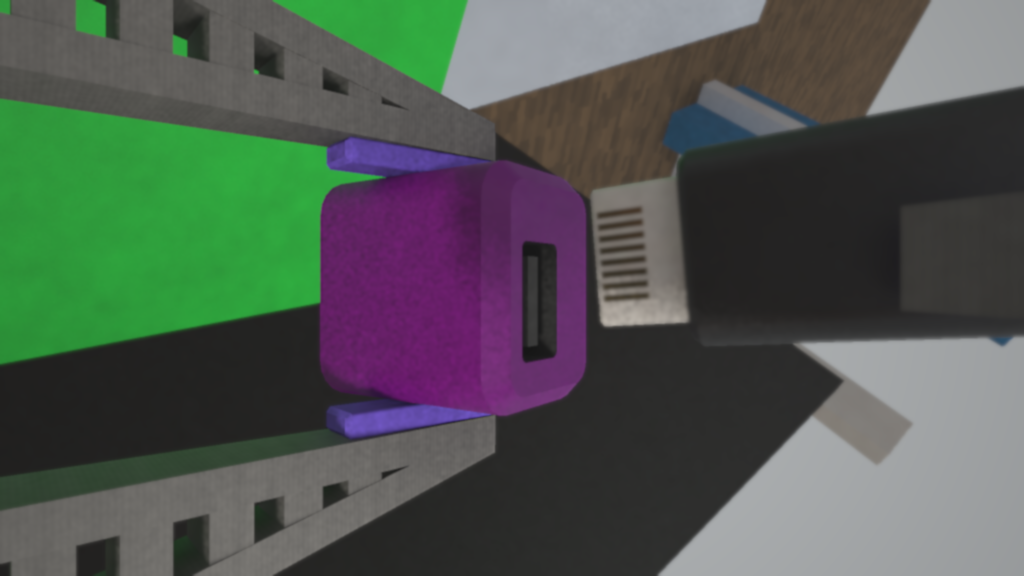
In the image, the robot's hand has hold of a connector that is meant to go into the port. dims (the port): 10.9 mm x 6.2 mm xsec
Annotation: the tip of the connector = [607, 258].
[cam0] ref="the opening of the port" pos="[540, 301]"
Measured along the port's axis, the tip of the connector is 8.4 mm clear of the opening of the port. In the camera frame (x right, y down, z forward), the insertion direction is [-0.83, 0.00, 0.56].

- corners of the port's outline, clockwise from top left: [521, 240], [556, 244], [556, 357], [521, 363]
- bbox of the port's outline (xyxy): [521, 240, 556, 363]
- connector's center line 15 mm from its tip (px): [817, 236]
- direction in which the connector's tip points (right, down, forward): [-0.87, 0.08, 0.49]
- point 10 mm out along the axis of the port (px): [642, 302]
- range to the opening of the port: 5.5 cm
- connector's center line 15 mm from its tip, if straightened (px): [816, 252]
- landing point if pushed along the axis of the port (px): [519, 261]
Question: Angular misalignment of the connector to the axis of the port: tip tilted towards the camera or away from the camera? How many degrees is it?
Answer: towards, 5°
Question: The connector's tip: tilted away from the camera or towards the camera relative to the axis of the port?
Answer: towards
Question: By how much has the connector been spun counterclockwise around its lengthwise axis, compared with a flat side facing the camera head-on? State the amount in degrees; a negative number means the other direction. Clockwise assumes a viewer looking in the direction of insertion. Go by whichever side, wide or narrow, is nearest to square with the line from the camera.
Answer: -3
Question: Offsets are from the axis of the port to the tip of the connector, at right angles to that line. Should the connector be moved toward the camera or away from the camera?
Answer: away from the camera
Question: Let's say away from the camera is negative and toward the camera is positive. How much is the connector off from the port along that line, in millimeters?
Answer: +3.4 mm
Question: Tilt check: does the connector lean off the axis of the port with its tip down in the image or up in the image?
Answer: down
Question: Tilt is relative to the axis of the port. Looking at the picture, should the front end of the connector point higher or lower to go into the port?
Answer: higher
